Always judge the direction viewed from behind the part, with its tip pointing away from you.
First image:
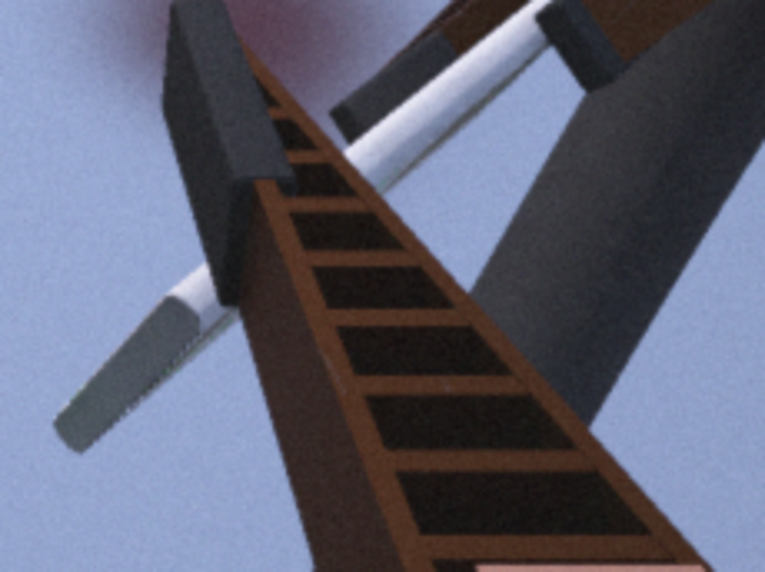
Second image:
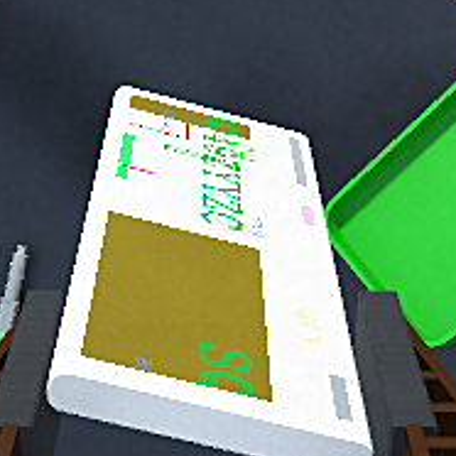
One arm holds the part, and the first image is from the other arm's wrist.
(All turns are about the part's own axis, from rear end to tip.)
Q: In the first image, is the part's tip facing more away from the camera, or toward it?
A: Toward
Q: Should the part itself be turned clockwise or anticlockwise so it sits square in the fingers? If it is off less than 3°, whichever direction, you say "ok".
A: Anticlockwise
